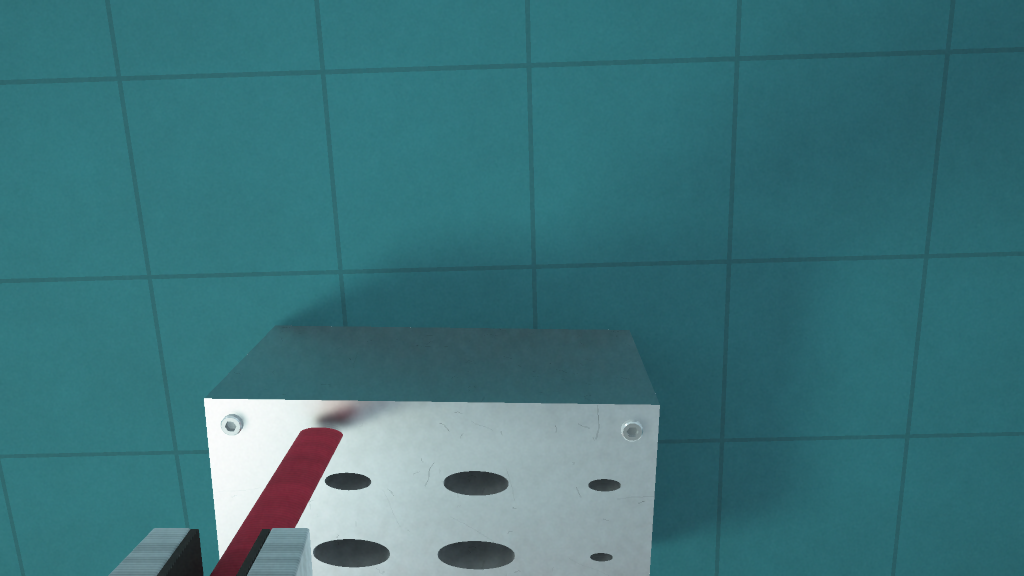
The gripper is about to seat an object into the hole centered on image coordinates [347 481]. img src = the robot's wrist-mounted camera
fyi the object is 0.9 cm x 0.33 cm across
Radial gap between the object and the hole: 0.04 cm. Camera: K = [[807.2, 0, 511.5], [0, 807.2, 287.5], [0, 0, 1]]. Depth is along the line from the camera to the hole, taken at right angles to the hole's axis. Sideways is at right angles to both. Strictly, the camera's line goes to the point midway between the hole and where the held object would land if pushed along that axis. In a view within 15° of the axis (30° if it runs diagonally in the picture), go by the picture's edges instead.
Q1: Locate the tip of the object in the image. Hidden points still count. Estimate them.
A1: [321, 434]

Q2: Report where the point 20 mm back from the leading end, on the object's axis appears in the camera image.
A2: [289, 489]

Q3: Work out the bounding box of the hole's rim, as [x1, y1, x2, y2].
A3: [325, 472, 370, 490]

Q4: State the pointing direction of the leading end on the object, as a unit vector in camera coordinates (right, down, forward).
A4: [0.06, -0.33, 0.94]

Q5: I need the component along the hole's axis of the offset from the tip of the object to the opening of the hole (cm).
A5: 0.33 cm

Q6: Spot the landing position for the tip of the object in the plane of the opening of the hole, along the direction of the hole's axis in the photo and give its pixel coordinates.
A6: [325, 427]

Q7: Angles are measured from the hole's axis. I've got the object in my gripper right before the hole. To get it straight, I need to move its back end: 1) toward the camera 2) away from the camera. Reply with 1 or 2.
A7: 1

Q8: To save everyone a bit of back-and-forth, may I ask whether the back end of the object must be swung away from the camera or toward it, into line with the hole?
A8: Toward

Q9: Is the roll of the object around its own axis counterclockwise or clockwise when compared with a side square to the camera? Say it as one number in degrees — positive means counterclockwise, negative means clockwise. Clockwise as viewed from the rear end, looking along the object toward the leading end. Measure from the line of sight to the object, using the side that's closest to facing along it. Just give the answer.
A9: 31

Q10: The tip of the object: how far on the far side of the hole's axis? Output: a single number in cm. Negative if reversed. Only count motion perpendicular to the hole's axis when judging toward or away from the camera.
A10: -0.92

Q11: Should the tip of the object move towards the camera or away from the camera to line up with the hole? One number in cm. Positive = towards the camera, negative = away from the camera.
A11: -0.92

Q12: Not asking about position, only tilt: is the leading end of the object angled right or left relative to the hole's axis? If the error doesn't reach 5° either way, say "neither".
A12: neither
